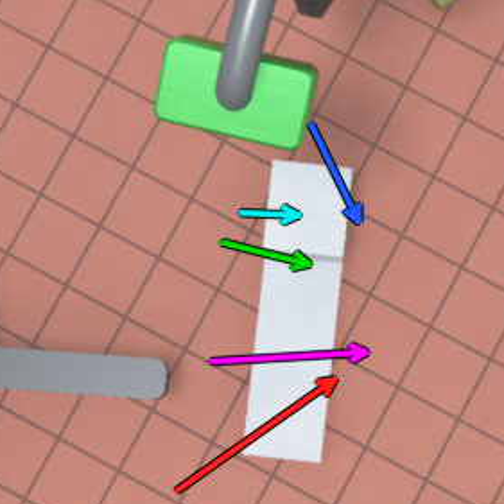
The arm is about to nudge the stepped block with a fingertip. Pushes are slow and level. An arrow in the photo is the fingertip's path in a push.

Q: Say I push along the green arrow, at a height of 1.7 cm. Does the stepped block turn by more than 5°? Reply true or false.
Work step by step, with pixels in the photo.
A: The push goes from [222, 242] to [308, 264].
In the photo, it goes mostly right.
The center of mass is at [302, 273].
The push's line passes above the center of mass.
Pushing right, above the center of mass, turns it clockwise.
Answer: true
